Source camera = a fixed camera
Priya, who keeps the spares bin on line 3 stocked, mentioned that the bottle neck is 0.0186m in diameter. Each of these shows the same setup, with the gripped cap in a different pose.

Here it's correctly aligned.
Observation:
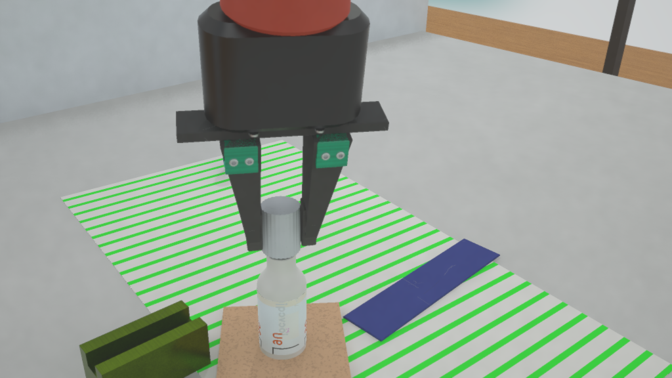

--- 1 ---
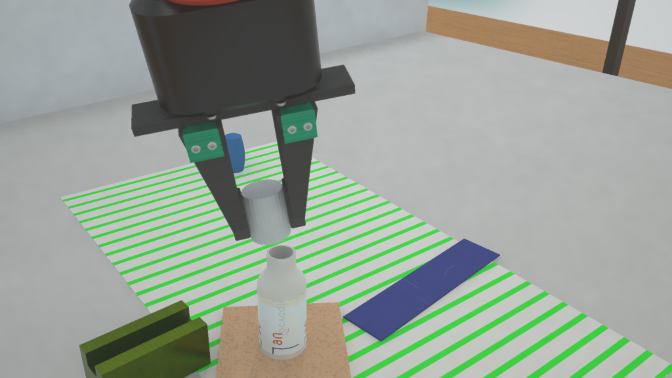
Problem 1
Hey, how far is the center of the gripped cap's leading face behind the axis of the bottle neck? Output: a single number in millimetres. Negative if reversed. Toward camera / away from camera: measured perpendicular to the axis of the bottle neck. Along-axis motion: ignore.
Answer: -9
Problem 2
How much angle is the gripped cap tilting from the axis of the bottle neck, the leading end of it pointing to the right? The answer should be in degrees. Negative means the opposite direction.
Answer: 9

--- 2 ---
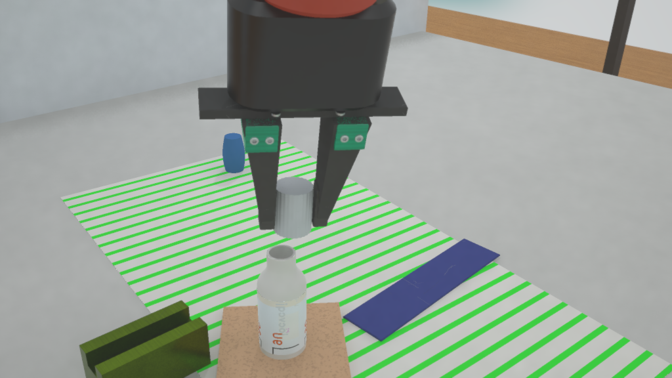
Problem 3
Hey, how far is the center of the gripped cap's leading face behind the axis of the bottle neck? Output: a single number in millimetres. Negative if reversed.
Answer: 10
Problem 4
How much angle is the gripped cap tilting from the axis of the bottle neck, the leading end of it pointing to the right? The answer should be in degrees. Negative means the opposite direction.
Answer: -2

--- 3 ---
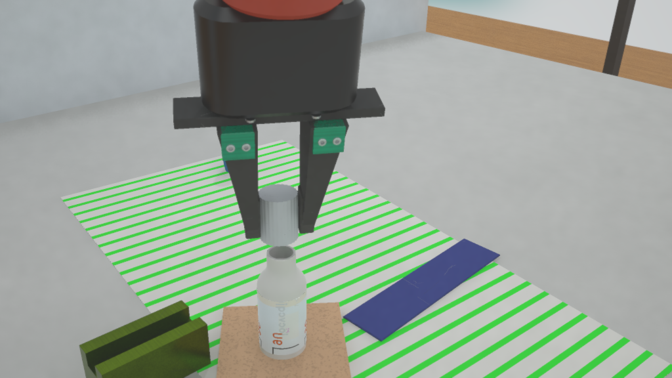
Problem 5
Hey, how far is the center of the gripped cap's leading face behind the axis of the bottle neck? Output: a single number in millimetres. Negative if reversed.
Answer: 5
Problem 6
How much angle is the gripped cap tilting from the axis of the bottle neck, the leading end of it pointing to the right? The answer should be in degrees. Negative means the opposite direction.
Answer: 0

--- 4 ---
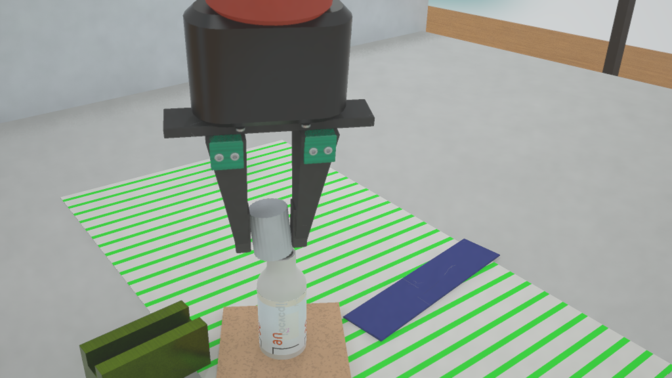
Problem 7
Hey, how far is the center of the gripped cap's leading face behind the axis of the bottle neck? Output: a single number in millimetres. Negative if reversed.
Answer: -1
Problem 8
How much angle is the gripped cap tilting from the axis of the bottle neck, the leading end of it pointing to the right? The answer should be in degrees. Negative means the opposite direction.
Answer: 5

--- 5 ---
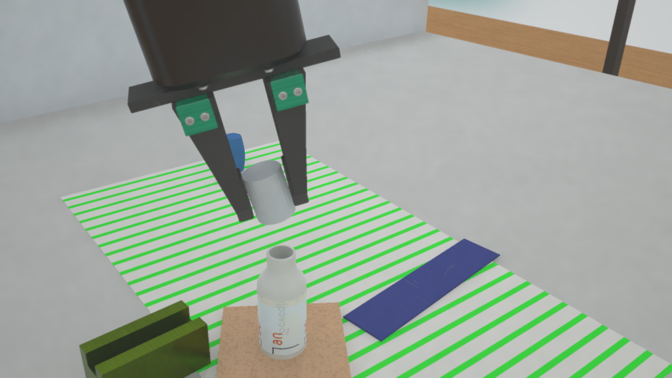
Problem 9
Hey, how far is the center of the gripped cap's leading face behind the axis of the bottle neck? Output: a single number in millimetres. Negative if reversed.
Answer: 1
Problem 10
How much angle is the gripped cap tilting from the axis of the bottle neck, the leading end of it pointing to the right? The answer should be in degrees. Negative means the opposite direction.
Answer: 16

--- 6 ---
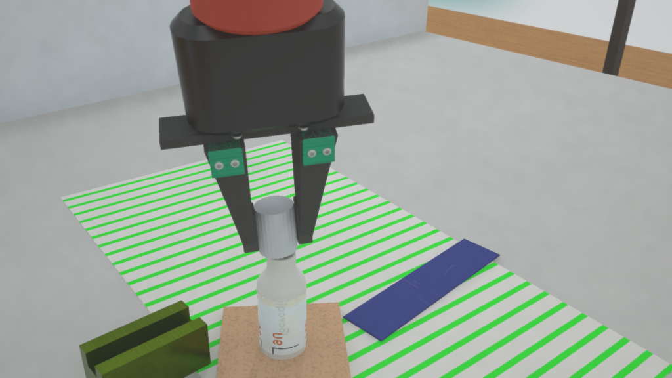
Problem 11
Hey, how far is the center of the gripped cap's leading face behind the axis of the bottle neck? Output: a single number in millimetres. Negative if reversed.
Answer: -2
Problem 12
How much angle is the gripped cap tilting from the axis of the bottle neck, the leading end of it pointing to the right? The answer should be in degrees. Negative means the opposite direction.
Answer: 4
